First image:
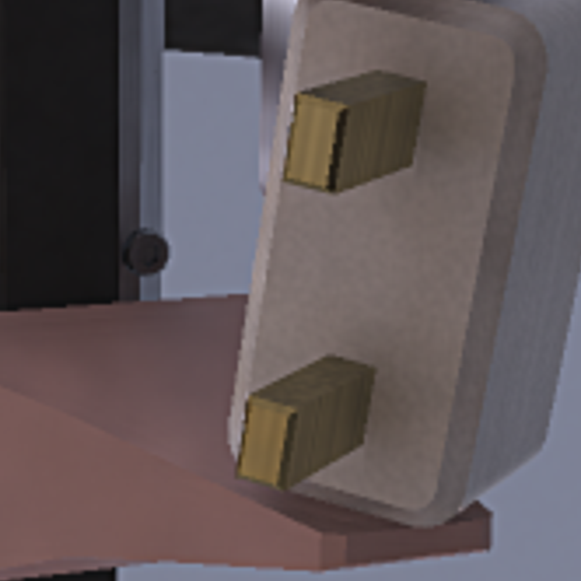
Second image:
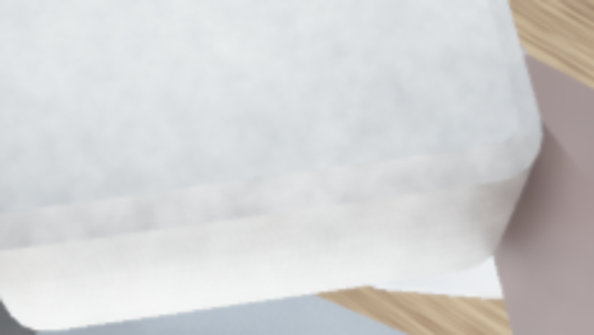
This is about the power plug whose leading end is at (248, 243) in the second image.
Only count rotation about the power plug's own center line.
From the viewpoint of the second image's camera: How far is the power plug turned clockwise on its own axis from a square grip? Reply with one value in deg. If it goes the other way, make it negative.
-8
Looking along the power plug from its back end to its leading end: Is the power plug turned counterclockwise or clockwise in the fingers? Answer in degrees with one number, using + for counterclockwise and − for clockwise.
8
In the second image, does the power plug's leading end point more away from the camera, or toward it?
Away
